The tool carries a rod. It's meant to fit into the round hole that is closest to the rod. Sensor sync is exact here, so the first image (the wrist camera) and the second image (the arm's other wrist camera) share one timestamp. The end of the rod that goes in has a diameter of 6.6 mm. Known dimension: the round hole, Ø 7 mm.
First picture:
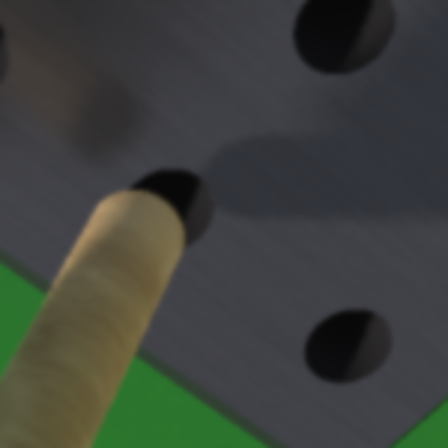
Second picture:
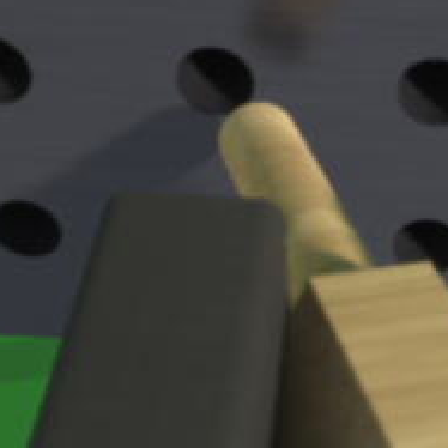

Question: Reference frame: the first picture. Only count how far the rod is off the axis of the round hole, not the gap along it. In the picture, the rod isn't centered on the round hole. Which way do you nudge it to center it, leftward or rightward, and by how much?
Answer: Rightward, 2.4 mm
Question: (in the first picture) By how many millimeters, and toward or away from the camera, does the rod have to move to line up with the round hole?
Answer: 3.9 mm away from the camera.
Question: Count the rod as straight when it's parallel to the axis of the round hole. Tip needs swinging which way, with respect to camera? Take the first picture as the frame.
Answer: Toward the camera.
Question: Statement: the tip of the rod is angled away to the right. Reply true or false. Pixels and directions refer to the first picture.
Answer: true
